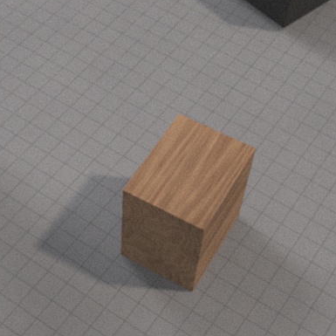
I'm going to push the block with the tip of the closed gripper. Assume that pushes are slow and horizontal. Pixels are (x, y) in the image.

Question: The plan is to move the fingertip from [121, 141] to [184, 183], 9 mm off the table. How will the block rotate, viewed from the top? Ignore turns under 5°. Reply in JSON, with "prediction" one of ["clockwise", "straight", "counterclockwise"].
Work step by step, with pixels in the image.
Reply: In the image, it goes mostly right.
The center of mass is at [185, 203]. Projected to the push's height, it's at [182, 223].
The push's line passes above the center of mass.
Pushing right, above the center of mass, turns it clockwise.
Answer: {"prediction": "clockwise"}
